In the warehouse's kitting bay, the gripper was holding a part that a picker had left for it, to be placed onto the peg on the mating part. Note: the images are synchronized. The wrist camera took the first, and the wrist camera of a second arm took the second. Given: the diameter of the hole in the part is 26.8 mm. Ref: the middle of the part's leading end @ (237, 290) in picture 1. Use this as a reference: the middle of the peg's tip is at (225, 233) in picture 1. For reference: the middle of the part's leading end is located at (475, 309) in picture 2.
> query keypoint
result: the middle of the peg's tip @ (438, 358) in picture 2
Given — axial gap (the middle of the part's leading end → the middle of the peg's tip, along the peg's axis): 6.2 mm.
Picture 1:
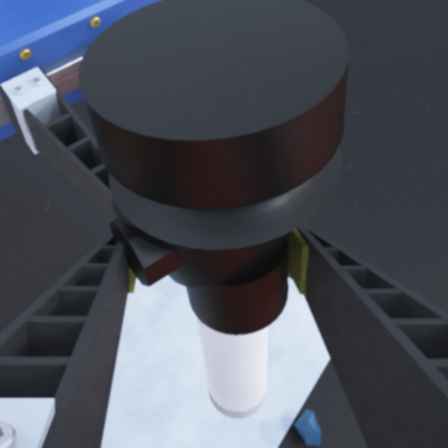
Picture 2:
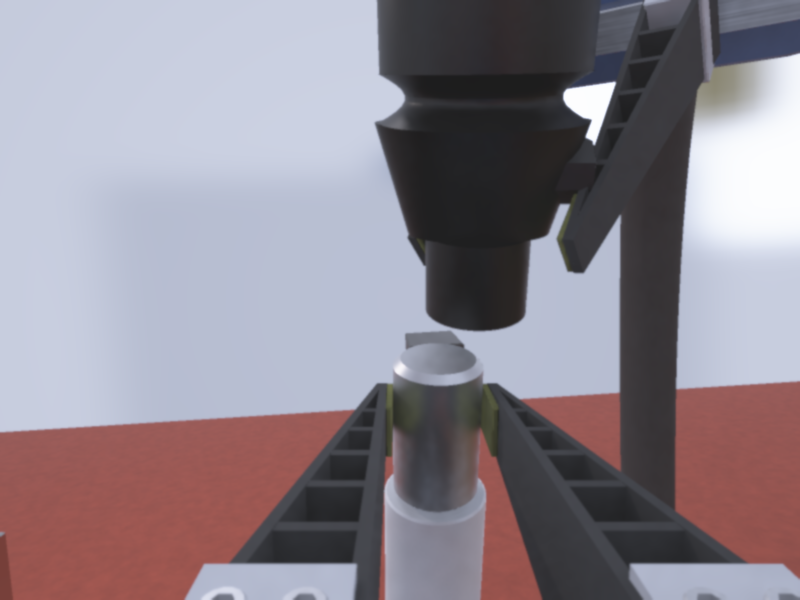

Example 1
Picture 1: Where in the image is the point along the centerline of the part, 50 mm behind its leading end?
(224, 173)
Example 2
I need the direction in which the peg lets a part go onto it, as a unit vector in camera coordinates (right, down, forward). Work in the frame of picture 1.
[0.09, 0.69, 0.72]
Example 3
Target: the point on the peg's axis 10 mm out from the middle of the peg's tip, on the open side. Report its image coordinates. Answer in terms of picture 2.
(438, 323)
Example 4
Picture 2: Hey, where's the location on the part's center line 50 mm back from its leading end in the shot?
(481, 142)
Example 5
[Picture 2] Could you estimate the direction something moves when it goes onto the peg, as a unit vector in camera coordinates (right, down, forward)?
[0.00, 0.95, 0.32]
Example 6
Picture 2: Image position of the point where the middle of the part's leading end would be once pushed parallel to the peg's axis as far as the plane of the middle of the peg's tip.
(474, 328)
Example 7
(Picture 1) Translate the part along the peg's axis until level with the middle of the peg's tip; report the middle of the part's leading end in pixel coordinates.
(238, 300)
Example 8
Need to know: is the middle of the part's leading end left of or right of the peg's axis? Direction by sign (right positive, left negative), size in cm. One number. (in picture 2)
1.01
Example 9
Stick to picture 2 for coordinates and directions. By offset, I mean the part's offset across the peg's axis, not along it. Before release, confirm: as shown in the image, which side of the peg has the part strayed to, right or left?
Right
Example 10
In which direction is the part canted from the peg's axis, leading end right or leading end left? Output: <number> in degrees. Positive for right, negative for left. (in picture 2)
1
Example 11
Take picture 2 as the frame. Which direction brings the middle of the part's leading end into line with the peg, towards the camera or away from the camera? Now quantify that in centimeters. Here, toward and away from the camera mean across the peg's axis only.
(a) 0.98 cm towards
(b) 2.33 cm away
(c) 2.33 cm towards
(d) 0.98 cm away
c
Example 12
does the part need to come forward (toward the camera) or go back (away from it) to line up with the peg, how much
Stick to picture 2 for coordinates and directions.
forward, 23.3 mm
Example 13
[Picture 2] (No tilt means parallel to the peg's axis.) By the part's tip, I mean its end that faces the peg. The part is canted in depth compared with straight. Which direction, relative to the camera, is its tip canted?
Away from the camera
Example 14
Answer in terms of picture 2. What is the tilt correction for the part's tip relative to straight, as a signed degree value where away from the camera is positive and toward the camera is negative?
-5°
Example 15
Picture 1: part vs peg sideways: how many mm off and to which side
2.7 mm, right
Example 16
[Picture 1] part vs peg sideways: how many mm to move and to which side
2.7 mm, left
